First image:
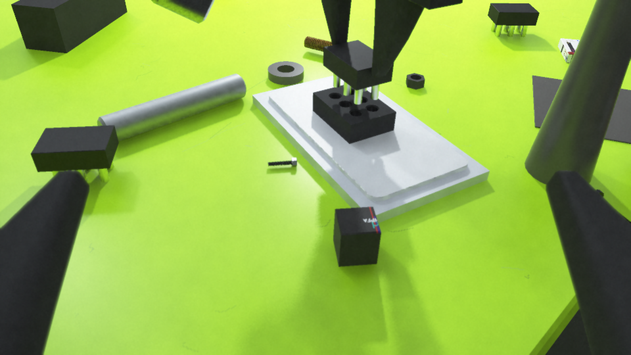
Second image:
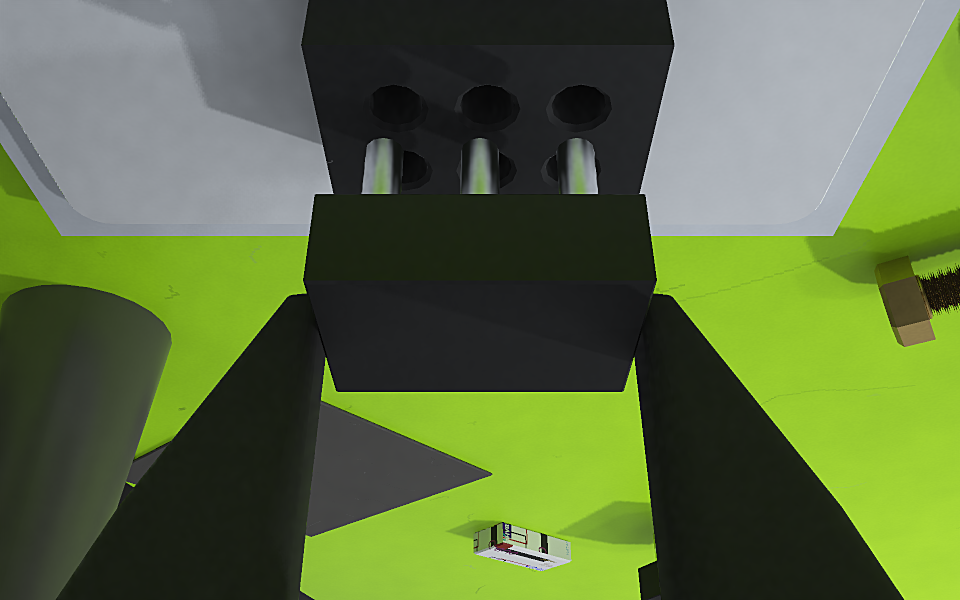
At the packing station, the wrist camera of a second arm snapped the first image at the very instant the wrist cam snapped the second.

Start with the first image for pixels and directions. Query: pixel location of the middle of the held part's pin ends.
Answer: (355, 91)
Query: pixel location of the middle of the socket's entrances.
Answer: (353, 101)
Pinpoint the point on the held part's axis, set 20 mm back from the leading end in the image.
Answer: (357, 61)
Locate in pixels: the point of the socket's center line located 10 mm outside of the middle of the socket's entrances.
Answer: (354, 87)
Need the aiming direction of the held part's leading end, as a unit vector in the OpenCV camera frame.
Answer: [-0.02, 0.80, 0.60]
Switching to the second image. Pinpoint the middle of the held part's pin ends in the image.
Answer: (479, 182)
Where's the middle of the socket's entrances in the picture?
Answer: (486, 141)
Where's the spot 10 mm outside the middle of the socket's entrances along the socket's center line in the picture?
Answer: (487, 197)
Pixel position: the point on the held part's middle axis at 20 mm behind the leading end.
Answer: (479, 310)
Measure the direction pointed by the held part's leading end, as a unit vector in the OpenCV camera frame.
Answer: [0.00, -0.84, 0.55]
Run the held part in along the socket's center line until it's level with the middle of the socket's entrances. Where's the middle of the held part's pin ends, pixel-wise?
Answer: (480, 140)
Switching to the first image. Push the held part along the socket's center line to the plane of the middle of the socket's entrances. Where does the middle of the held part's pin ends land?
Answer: (354, 102)
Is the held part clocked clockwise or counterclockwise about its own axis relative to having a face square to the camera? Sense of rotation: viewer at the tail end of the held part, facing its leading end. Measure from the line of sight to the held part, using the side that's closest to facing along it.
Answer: counterclockwise
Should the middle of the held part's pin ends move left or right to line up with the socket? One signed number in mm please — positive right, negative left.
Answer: -0.5
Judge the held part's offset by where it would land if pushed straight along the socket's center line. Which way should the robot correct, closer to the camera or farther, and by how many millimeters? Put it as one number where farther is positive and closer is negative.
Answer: +0.8 mm
